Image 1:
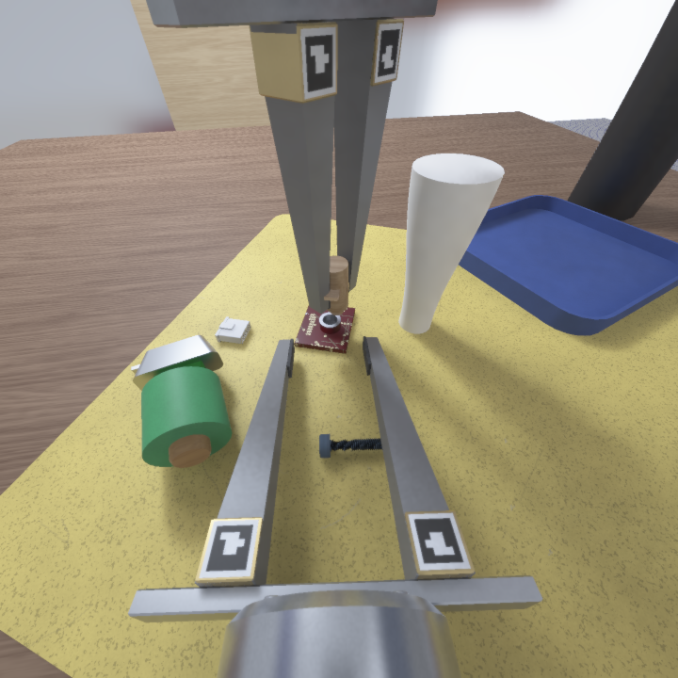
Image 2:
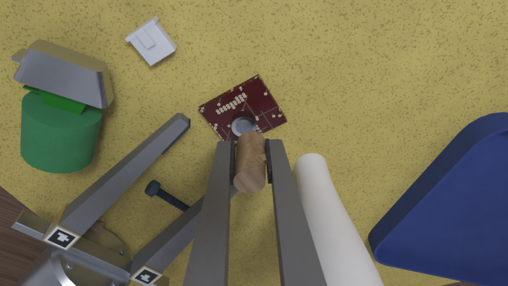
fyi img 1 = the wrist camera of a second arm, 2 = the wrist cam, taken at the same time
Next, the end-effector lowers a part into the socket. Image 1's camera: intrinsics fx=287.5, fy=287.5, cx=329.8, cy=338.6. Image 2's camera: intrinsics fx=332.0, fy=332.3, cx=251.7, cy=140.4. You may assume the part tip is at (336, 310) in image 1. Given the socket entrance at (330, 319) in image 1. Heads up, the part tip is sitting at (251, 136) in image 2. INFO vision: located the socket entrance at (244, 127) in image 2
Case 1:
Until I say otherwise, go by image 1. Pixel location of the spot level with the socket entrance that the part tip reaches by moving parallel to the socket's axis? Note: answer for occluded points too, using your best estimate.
(336, 317)
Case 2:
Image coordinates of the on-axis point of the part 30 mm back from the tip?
(334, 275)
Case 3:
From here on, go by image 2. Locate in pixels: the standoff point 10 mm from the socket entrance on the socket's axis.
(244, 137)
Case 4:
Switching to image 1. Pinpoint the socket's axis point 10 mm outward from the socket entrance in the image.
(329, 308)
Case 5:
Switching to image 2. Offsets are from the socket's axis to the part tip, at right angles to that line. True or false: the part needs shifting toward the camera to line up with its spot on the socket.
True
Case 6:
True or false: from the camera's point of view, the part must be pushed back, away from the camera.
False
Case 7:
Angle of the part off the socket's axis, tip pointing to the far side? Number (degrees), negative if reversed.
-0.1
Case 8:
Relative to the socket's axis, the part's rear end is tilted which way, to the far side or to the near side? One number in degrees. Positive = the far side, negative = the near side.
+0.1
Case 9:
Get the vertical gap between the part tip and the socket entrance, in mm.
6.5 mm
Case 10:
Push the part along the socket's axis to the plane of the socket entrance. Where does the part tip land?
(251, 130)
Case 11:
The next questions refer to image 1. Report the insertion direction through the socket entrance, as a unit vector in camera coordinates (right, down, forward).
[0.02, 0.67, 0.75]
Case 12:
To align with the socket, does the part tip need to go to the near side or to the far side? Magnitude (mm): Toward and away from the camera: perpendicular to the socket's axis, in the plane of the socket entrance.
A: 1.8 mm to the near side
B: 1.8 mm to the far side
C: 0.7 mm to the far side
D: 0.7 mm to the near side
A
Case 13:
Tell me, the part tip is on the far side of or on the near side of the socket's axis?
far side
